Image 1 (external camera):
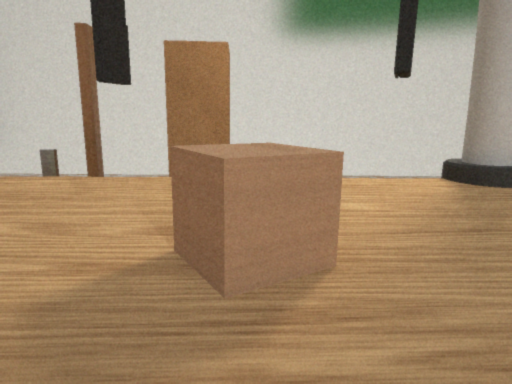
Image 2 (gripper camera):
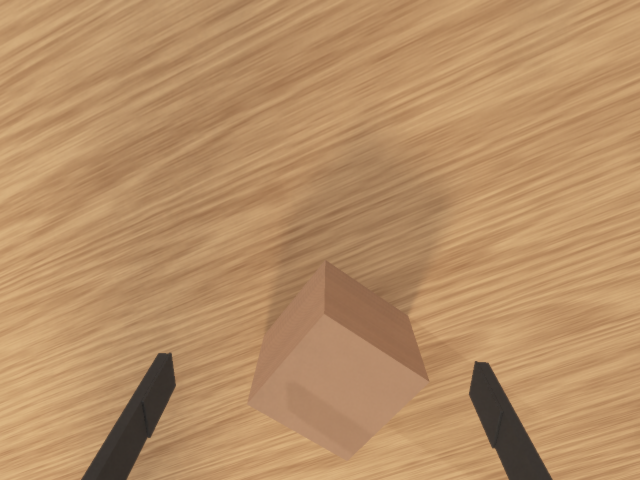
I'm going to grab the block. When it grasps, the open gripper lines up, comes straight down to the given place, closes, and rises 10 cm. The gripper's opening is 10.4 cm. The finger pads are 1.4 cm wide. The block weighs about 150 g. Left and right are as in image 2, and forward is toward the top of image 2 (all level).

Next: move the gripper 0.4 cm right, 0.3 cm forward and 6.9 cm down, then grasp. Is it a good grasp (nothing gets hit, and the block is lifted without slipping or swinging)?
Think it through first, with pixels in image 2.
Open fingertips: [227, 275] and [436, 280]
Their height above the table: 1.1 cm
Way in: clear.
The fingers overlap it by 4.2 cm from their tips.
They meet a corner or a slope.
That's too steep for friction to hold.
Answer: No

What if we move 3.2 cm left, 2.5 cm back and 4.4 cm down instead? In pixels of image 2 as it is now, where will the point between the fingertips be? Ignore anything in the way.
[254, 354]

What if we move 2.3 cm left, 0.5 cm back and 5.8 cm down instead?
[277, 301]

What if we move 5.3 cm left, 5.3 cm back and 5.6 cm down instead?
[221, 383]

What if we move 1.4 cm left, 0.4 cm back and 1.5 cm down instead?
[285, 355]
